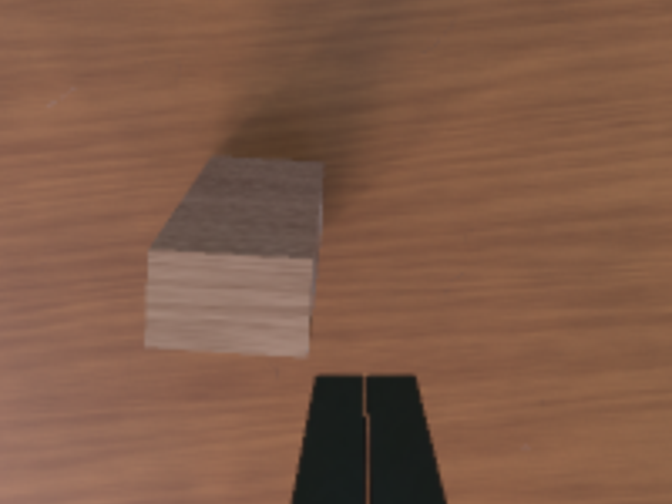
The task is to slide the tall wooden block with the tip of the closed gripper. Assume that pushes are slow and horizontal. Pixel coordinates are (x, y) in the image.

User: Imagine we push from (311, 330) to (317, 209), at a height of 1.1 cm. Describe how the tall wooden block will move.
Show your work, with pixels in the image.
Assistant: In the image, it goes mostly up.
The center of mass is at (251, 238). Projected to the push's height, it's at (264, 201).
The push's line passes right of the center of mass.
Pushing up, right of the center of mass, turns it counterclockwise.
Answer: It slides, and turns counterclockwise by about 25° (seen from above).
